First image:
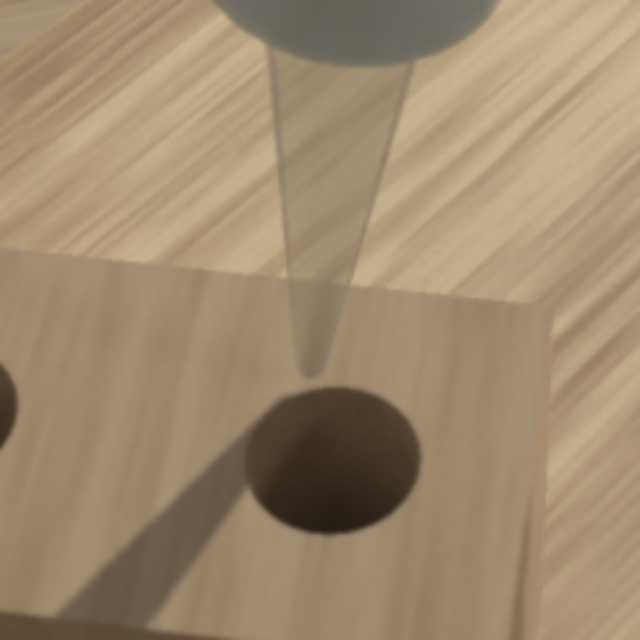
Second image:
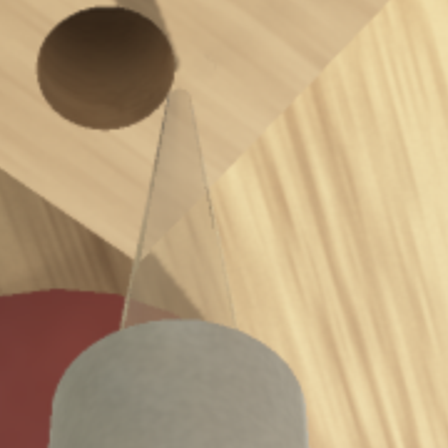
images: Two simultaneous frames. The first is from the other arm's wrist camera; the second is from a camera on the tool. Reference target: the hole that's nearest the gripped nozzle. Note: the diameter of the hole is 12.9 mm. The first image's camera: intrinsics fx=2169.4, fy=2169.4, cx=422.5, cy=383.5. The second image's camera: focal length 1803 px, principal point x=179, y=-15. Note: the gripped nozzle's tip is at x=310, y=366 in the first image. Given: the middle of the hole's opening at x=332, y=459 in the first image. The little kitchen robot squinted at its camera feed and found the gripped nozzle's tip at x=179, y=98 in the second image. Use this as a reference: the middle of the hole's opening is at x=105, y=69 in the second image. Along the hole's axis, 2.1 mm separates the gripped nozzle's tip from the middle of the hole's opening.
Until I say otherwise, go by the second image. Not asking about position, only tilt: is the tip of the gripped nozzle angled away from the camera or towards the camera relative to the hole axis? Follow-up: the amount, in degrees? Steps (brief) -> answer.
If it were straight, the gripped nozzle would be seen about 28° from end-on
It's seen about 34° from end-on
Its rear end leans 34 - 28 = 6° away from the camera, so its tip points towards the camera
Answer: towards, 6 deg
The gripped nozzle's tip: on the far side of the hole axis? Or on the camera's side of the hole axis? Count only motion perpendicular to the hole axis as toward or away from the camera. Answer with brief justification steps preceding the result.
The second image: tip at x=179, y=98, hole at x=105, y=69
The first image: tip at x=310, y=366, hole at x=332, y=459
Let g be the gap along the axis, d the offset away from the second image's camera, and s the offset to the right in the second image
s ≈ 6.5 mm
In the second image it looks 3.1 mm out along the axis: 0.45 g + 0.89 d - 0.04 s = 3.1
In the first image it looks -0.9 mm across the axis (right is positive): 0.87 d - 0.5 s = -0.9
Solving: g = 2.1 mm, d = 2.7 mm
Answer: far side
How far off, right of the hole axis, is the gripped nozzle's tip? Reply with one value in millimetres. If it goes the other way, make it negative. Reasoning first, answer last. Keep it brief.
Tip at x=179, y=98, hole at x=105, y=69
Gap along the axis ≈ 2.1 mm
Pushed straight in, it lands at x=177, y=88
Its miss has a component of 69.8 px right
Scale that way ≈ 10.77 px/mm
Offset = 69.8 / 10.77 = 6.5 mm
Answer: 6.5
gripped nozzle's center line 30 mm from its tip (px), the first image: x=338, y=86
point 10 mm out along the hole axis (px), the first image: x=324, y=379
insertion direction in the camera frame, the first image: [0.02, 0.57, 0.82]
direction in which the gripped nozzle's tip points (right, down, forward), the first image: [-0.10, 0.57, 0.81]
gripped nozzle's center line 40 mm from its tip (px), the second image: x=179, y=403
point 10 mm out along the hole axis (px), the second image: x=108, y=120
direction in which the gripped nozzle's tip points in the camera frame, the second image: [0.00, -0.50, 0.87]
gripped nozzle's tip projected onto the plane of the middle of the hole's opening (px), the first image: x=312, y=382
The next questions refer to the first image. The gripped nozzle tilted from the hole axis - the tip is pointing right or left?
left
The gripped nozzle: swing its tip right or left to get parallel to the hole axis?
right
